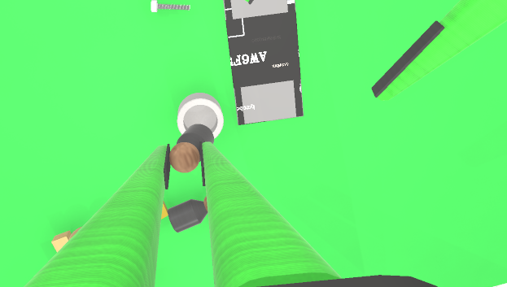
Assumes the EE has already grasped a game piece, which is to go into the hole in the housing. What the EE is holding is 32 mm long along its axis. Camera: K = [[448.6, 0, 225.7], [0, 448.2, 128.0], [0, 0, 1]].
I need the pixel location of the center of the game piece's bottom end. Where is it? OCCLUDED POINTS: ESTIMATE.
(199,138)

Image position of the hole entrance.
(200,121)

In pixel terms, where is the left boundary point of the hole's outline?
(183,122)

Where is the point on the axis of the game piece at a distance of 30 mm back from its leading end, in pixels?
(181,161)

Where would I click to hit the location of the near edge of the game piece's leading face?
(198,124)

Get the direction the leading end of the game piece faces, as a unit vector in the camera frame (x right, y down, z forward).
[0.19, -0.30, 0.94]

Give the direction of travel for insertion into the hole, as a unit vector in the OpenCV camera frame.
[-0.08, -0.28, 0.96]

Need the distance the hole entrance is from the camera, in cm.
22.6 cm

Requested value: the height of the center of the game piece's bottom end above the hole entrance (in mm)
17 mm

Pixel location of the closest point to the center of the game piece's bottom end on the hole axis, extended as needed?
(201,131)

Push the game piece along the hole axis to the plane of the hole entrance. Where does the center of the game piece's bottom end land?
(198,128)

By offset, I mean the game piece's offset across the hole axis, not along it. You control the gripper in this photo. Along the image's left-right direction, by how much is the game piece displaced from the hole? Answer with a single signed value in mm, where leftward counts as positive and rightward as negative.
+1 mm

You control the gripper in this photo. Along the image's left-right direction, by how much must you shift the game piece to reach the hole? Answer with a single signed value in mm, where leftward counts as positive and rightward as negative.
-1 mm

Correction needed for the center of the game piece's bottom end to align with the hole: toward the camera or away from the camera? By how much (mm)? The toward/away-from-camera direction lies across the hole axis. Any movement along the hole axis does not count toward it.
toward, 3 mm

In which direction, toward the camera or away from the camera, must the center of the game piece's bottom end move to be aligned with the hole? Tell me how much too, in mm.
toward, 3 mm

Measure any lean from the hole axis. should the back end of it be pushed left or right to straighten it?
right

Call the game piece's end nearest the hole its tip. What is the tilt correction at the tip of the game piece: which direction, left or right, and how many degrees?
Left, 15°

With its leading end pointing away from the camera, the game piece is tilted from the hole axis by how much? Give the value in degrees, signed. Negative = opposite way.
0
